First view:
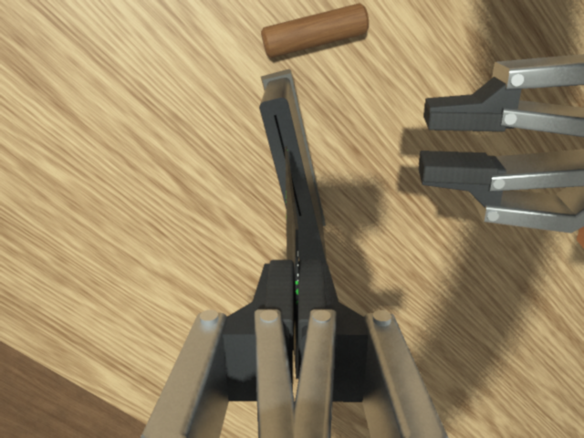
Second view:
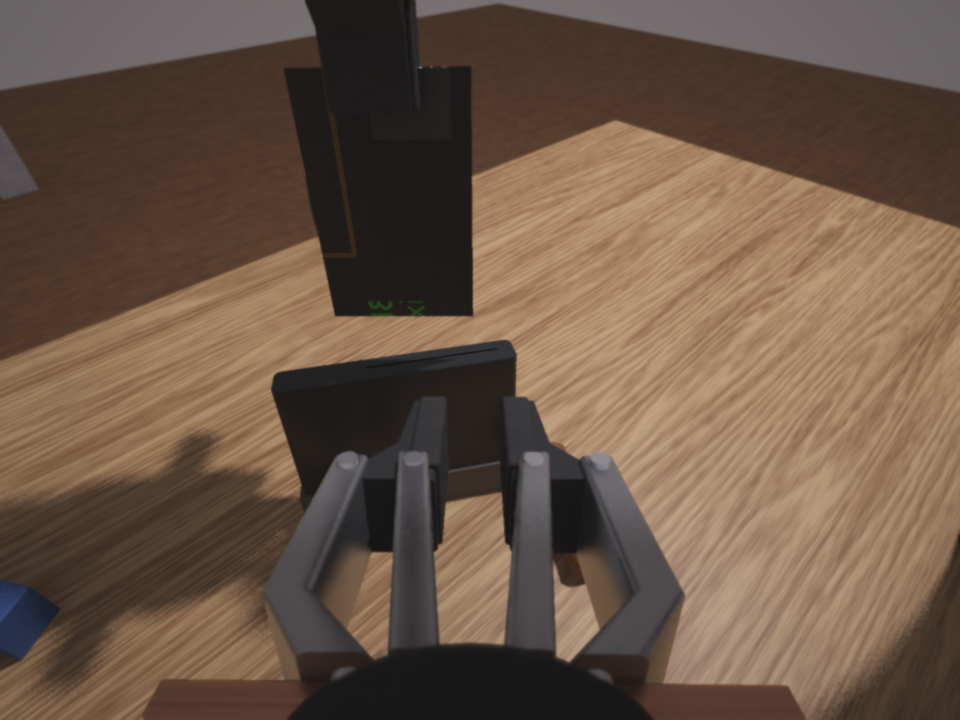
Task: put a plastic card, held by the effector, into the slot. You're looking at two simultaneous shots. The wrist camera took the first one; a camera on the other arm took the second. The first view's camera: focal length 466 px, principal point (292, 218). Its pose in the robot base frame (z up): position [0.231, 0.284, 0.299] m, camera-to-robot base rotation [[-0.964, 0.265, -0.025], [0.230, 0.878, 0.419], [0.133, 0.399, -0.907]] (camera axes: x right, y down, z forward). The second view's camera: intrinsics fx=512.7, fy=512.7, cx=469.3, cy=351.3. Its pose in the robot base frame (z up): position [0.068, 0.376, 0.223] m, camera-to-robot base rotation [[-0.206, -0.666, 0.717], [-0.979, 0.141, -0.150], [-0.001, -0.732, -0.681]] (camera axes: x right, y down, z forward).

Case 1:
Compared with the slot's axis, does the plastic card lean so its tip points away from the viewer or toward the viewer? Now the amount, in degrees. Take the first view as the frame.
1° away
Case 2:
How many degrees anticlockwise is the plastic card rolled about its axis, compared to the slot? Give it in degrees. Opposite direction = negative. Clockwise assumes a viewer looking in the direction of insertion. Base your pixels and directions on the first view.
-13
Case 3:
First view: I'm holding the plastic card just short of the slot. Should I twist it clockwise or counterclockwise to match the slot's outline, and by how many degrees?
Counterclockwise, 13 degrees.
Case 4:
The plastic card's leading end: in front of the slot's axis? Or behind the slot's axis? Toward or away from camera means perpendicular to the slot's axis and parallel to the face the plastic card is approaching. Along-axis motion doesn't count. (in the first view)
behind
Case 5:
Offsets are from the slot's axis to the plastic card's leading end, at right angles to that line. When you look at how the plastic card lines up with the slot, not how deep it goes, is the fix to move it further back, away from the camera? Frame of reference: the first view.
No
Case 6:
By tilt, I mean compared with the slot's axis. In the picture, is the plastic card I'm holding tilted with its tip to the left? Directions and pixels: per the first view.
Yes
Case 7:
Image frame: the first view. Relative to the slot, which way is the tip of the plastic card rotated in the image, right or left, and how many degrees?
Left, 3 degrees
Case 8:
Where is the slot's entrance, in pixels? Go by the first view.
(288, 167)
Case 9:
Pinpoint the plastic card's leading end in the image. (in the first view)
(286, 202)
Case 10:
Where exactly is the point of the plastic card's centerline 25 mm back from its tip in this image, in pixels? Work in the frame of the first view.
(288, 224)
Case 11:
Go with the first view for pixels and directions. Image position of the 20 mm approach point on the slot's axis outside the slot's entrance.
(287, 182)
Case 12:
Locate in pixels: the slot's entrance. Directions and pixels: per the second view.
(432, 358)
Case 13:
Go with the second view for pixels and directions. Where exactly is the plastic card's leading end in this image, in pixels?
(404, 316)
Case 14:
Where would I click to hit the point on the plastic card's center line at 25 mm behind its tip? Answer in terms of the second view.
(397, 258)
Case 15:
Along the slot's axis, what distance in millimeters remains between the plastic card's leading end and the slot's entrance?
19.9 mm
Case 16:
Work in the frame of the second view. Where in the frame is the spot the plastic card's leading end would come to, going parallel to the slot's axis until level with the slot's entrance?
(409, 357)
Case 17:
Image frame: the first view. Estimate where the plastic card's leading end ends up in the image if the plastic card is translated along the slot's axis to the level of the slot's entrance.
(287, 186)
